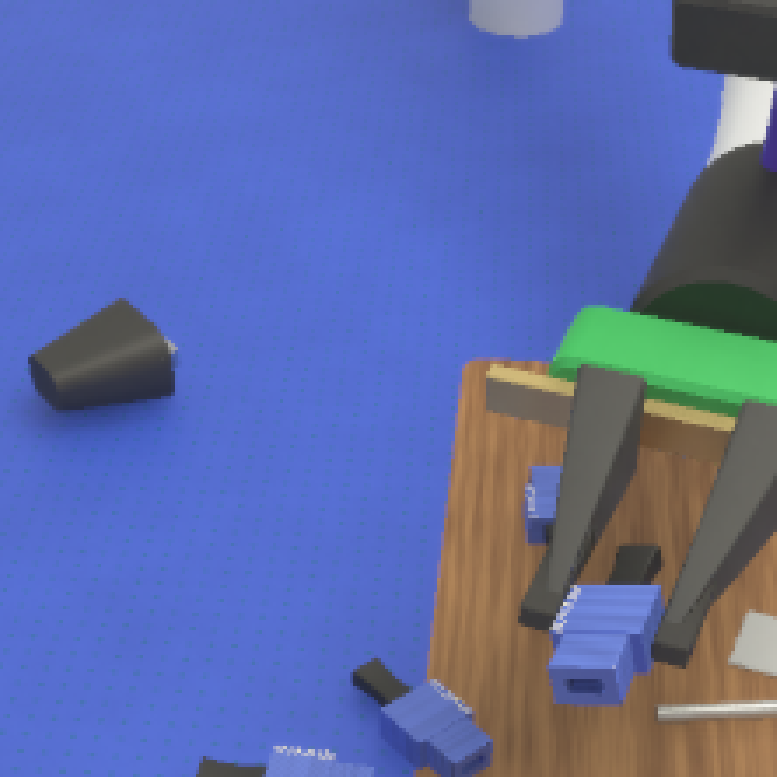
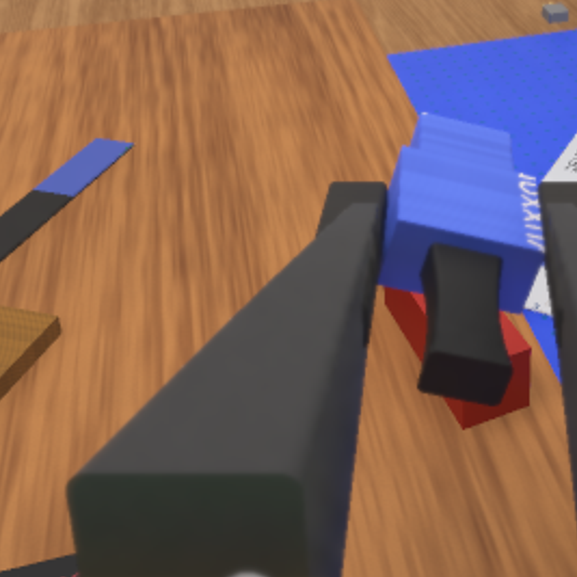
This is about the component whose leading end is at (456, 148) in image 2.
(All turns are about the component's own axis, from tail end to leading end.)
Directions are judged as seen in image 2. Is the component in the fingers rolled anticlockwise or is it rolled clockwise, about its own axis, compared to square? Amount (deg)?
clockwise, 16 degrees
